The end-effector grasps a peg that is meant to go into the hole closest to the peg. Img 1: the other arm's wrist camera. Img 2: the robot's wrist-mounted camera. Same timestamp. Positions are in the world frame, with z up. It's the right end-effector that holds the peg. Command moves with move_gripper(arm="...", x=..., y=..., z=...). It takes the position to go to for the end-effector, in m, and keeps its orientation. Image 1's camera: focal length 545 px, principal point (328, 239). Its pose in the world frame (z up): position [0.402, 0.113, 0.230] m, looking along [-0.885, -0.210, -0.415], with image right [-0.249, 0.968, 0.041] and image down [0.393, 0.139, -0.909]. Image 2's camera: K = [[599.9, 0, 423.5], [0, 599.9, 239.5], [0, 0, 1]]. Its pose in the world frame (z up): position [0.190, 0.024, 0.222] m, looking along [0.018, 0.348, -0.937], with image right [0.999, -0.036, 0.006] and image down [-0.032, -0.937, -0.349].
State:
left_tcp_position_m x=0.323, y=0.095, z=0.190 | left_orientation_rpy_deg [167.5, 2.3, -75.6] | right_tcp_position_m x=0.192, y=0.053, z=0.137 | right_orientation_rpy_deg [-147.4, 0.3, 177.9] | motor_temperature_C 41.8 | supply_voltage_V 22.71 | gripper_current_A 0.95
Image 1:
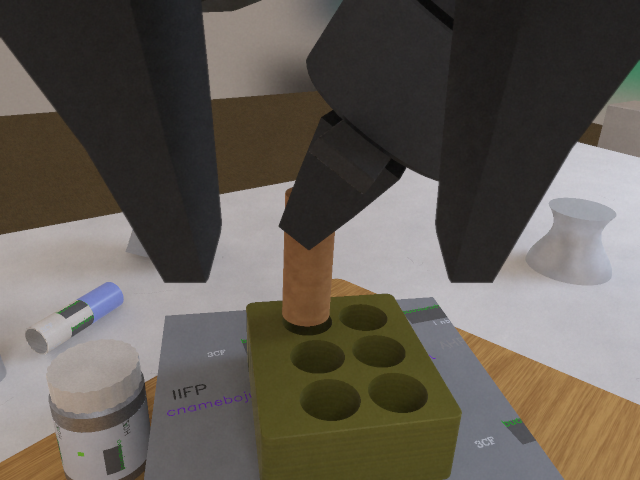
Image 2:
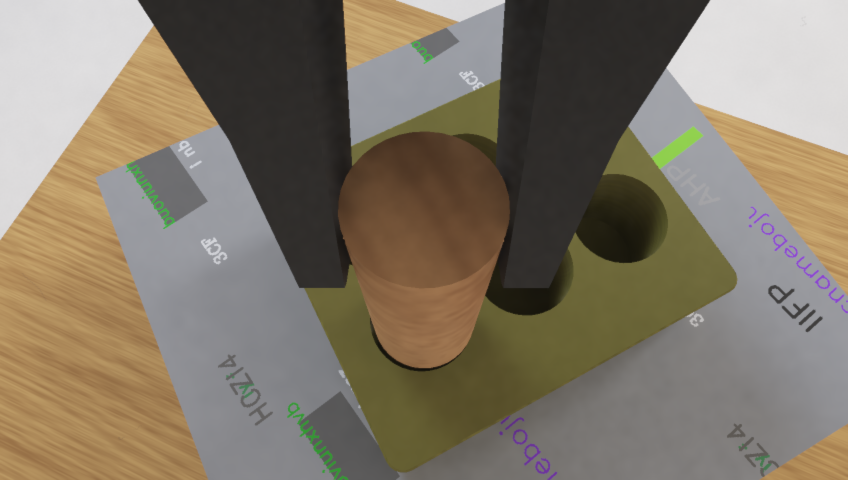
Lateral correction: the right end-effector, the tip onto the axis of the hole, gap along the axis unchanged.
move_gripper(arm="right", x=0.192, y=0.054, z=0.137)
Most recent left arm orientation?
[167.5, 2.3, -75.6]
